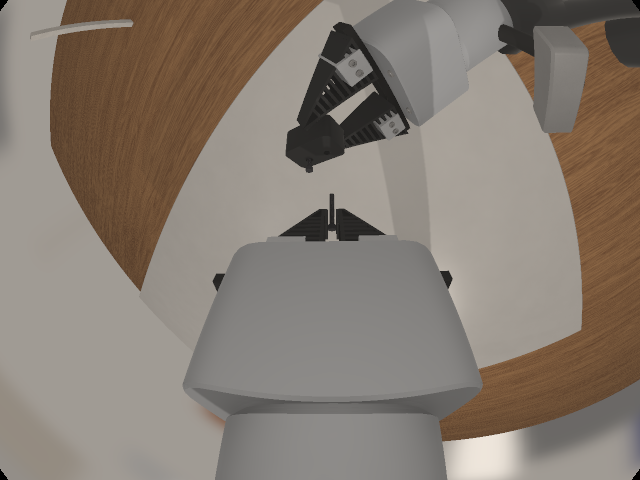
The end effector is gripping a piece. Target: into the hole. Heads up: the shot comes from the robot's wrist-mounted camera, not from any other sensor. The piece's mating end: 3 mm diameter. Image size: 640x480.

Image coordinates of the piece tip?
(331, 194)
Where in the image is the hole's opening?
(326, 153)
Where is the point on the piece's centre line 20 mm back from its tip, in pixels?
(332, 224)
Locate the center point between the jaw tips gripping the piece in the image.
(331, 216)
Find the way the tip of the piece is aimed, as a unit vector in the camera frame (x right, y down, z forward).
[0.02, -0.94, 0.33]
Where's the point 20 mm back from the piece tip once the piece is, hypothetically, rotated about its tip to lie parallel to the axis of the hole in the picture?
(332, 224)
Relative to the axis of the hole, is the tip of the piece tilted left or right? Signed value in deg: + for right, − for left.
1
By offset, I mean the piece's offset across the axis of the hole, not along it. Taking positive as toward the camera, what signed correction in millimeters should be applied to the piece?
+5 mm
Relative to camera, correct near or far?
Near
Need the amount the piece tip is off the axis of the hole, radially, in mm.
6 mm
